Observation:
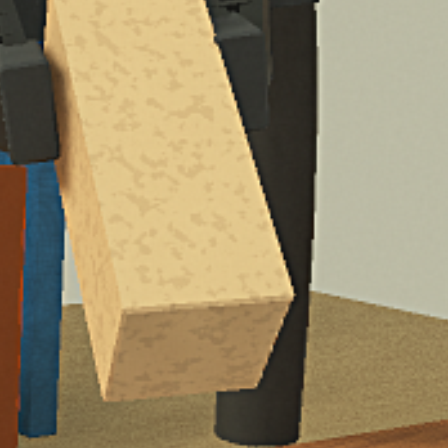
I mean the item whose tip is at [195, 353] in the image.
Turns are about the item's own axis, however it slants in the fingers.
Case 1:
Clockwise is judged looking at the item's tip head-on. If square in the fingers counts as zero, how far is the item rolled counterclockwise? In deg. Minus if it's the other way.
-7
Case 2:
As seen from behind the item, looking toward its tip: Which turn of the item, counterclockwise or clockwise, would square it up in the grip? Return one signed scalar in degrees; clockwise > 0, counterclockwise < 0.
7
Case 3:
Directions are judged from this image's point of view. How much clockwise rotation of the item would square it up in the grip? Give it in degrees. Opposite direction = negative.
-7
